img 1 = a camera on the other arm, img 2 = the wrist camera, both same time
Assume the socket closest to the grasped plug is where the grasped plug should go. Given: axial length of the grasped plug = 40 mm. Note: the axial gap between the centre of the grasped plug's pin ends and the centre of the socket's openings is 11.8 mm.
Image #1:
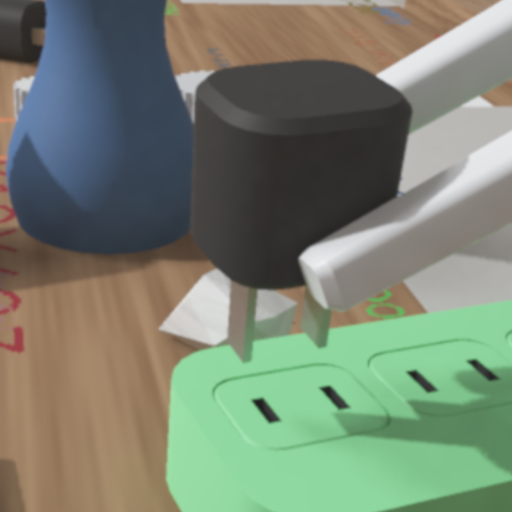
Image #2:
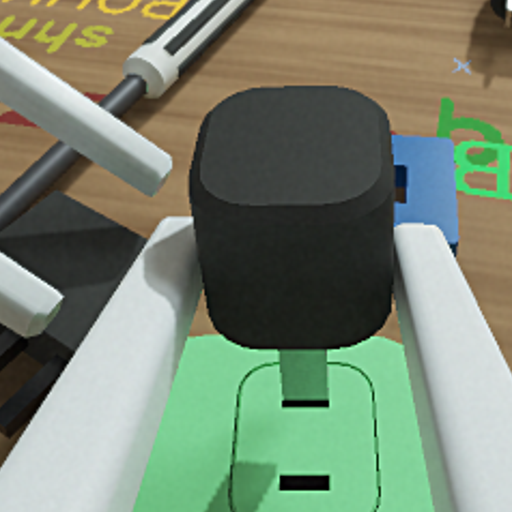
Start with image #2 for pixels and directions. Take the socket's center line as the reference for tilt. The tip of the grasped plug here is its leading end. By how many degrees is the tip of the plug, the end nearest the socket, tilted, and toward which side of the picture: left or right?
2° to the right
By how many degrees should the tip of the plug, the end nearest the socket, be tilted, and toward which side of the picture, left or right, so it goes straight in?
2° to the left
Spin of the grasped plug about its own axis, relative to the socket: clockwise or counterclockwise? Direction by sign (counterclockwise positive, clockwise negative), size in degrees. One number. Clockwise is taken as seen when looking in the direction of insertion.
-1
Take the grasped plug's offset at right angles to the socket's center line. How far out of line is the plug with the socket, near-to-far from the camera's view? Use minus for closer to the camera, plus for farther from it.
+5.7 mm
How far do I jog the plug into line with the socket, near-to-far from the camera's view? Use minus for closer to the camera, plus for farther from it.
-5.7 mm
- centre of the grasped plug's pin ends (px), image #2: (307, 357)
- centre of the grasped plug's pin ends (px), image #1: (276, 345)
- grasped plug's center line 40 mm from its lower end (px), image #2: (292, 139)
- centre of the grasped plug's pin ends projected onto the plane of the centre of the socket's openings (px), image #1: (268, 408)
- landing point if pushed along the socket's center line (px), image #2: (308, 405)
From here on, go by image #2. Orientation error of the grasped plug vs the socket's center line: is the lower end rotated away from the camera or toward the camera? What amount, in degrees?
toward, 2 degrees
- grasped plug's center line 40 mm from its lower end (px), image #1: (303, 86)
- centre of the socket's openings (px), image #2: (305, 440)
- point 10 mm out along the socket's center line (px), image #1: (308, 351)
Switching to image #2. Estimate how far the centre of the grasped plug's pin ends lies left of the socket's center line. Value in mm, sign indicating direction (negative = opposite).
-0.6
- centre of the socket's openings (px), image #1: (300, 403)
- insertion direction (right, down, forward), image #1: [-0.04, 0.82, 0.57]
